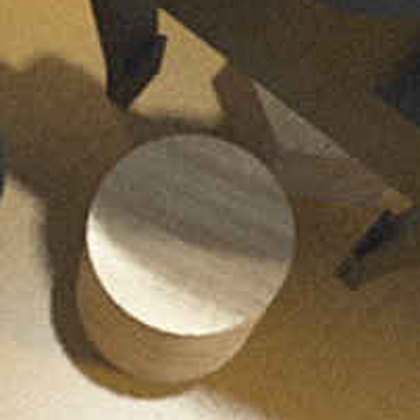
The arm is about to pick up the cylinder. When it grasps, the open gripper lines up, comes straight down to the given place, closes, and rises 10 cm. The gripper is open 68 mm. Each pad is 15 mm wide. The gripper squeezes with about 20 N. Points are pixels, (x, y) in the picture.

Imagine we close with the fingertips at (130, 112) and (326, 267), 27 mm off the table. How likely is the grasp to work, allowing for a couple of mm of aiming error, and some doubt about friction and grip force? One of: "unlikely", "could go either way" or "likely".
unlikely
